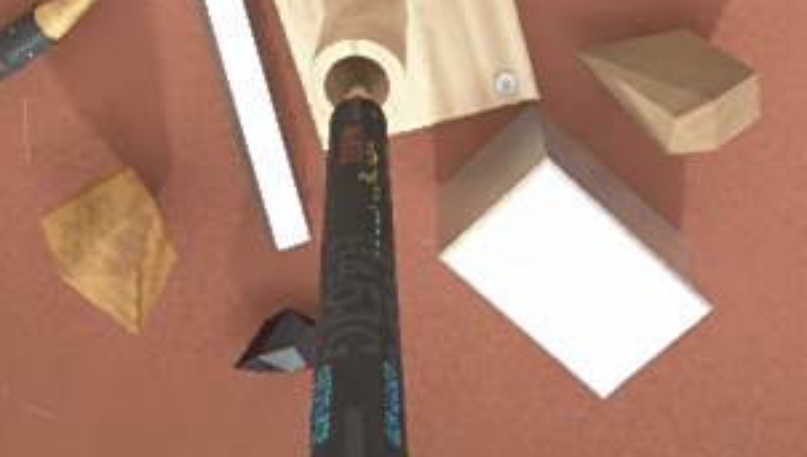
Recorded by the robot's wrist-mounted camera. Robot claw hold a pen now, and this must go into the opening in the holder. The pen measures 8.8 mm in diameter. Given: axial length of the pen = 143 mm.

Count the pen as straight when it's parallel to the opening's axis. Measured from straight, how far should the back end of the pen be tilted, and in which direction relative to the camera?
2°, away from the camera

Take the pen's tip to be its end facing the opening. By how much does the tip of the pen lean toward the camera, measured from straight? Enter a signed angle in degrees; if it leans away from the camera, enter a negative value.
-2°

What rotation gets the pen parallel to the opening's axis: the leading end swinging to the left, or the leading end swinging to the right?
right

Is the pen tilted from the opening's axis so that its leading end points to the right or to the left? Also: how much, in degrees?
3 degrees left
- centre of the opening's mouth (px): (356, 86)
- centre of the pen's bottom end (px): (358, 85)
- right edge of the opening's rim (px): (389, 90)
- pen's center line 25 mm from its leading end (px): (358, 147)
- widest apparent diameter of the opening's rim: 67 px
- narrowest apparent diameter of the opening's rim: 62 px
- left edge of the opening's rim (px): (323, 81)
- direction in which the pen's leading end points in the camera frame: [0.00, -0.28, 0.96]
